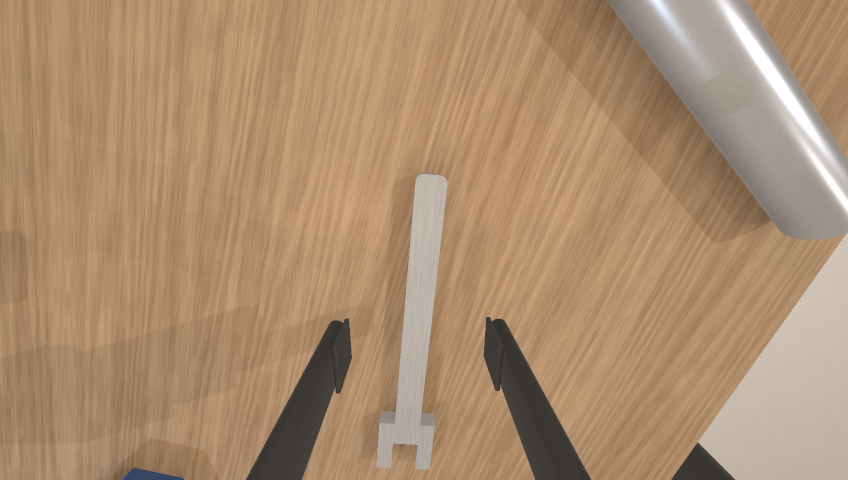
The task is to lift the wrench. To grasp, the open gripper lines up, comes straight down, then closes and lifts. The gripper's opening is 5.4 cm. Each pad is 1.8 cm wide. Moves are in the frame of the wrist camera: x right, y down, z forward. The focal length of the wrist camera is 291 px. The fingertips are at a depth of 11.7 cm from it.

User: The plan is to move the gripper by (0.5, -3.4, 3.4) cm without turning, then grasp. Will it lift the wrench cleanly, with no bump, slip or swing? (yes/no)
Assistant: yes
